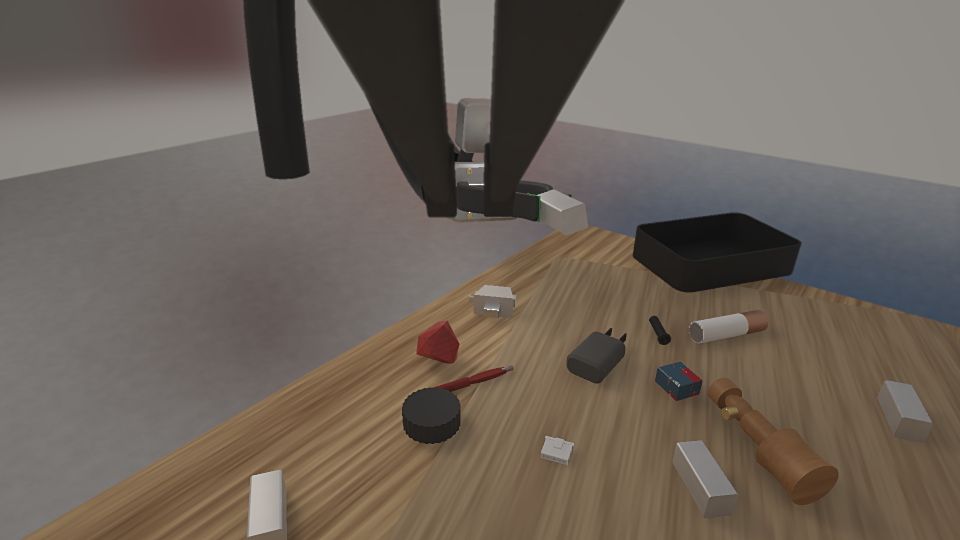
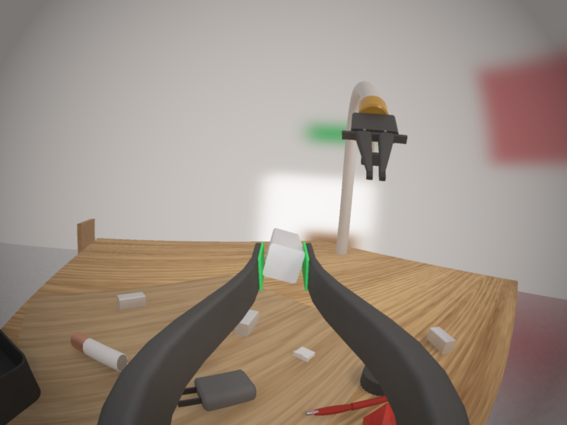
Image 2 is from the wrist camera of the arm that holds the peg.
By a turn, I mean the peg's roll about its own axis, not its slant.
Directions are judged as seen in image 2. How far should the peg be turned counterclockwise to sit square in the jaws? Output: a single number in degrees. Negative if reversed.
16.0
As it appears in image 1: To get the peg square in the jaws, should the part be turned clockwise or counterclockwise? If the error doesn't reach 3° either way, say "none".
Clockwise
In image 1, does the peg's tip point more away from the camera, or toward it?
Toward
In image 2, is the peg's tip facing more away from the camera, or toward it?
Away
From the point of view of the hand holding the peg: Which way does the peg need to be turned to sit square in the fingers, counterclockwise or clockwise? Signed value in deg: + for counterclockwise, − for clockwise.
16.0
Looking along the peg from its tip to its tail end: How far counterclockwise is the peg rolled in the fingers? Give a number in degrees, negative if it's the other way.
16.0
